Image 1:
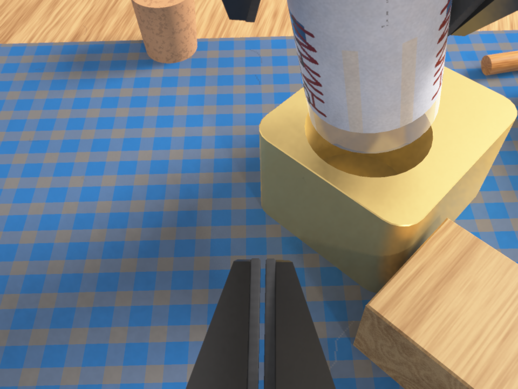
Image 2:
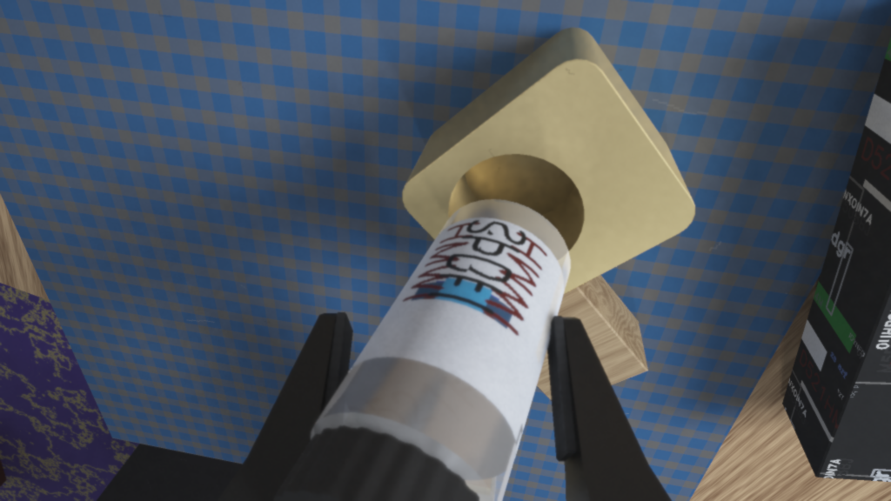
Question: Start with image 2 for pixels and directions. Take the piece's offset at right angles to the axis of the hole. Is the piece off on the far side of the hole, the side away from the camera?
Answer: Yes
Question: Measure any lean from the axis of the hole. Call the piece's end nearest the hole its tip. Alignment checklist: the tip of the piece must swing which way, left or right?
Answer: left
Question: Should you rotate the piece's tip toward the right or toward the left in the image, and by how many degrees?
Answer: Toward the left, 11°
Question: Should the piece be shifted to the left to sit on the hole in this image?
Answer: No
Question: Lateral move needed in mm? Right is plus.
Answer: 1.5 mm
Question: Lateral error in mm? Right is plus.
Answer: -1.5 mm
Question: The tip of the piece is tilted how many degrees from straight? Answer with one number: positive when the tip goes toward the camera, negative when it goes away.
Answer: +5°
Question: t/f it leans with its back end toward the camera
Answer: false
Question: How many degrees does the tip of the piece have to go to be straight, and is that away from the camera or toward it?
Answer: 5°, away from the camera
